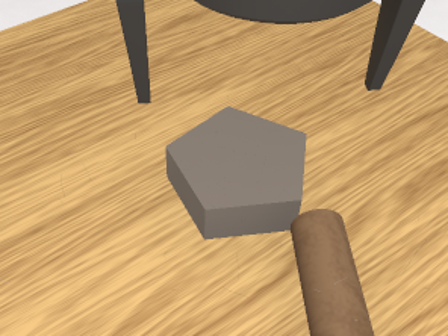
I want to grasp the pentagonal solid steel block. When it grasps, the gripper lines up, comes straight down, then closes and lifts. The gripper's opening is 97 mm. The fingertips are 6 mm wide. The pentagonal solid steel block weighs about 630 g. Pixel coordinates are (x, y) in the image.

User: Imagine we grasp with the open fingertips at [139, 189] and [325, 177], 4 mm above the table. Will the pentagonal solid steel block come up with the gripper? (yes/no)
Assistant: yes
